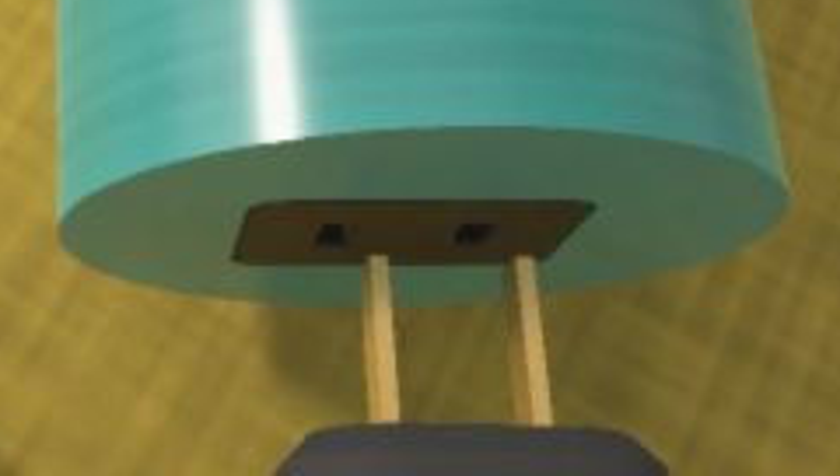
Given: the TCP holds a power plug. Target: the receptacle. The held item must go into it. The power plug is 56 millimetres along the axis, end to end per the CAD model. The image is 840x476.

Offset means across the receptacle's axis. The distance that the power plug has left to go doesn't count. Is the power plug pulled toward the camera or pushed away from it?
pulled

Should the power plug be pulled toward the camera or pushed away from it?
pushed

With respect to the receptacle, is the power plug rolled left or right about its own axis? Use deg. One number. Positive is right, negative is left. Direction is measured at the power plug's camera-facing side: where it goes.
0

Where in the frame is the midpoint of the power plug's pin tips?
(444, 260)

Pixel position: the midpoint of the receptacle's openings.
(404, 235)

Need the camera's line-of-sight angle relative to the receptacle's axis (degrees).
77 degrees

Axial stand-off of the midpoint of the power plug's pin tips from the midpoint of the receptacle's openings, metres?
0.003 m

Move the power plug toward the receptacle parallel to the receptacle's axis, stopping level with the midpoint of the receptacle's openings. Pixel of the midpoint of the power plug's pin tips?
(439, 220)
